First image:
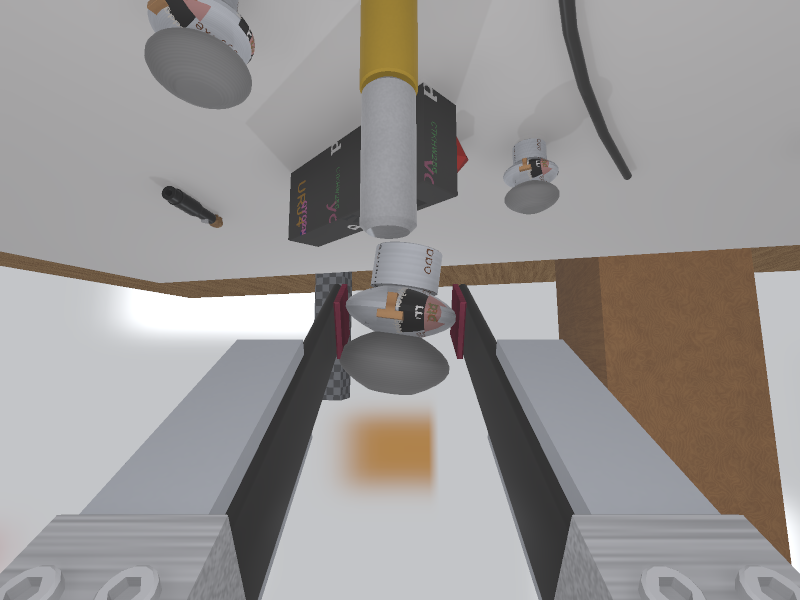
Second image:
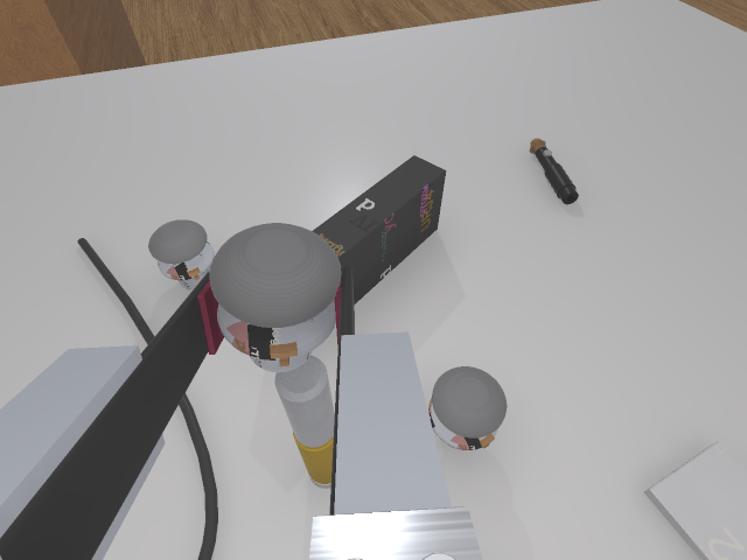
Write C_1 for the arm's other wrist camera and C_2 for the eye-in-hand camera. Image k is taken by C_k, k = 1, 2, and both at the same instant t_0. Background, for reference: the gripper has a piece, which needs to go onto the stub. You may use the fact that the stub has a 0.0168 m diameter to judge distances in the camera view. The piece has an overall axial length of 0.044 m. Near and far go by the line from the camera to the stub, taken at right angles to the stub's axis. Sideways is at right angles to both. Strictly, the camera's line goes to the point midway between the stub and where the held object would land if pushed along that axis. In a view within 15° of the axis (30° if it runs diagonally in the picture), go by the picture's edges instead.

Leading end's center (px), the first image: (409, 251)
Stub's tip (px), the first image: (388, 232)
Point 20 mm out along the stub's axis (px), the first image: (387, 300)
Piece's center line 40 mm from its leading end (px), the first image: (391, 378)
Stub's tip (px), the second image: (300, 374)
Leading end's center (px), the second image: (280, 343)
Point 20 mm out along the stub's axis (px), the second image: (291, 341)
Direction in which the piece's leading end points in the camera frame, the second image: [-0.13, 0.65, 0.75]
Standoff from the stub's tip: 3.0 mm
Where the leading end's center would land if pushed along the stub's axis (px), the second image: (282, 348)
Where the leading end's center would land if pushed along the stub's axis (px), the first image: (409, 241)

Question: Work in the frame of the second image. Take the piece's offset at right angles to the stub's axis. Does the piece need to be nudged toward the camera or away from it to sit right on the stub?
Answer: Toward it

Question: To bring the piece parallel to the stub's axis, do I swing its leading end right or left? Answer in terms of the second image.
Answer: Right
